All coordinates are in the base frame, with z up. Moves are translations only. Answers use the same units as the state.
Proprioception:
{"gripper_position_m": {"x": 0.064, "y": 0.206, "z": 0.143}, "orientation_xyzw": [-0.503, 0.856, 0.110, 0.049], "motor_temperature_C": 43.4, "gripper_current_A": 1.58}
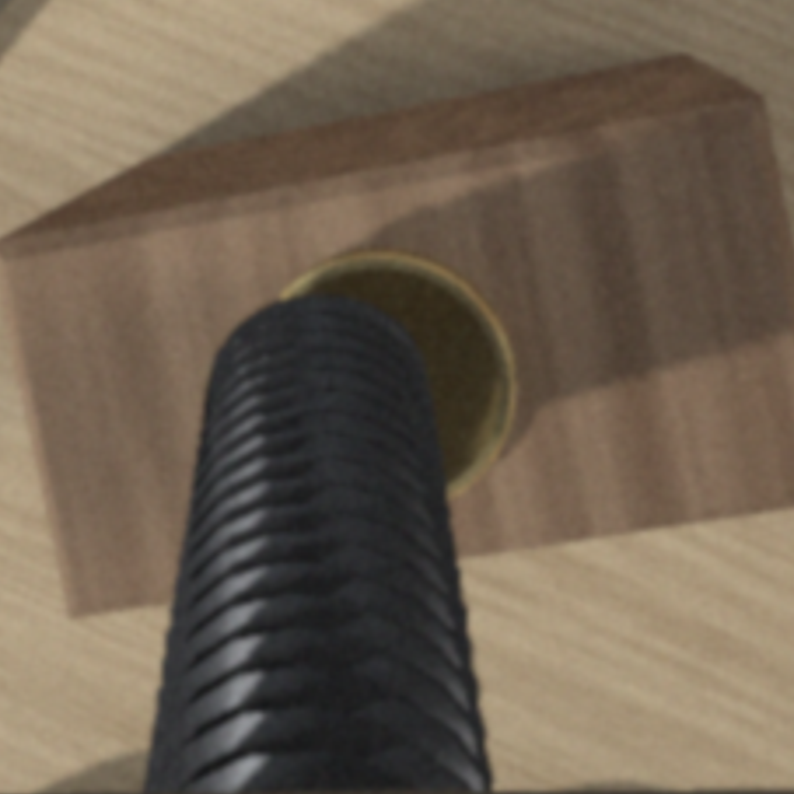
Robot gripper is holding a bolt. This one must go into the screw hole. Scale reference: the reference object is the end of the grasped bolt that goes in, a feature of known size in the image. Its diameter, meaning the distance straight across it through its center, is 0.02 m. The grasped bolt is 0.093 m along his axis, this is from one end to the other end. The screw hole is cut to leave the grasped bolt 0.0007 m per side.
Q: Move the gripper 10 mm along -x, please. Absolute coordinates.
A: {"x": 0.054, "y": 0.206, "z": 0.143}
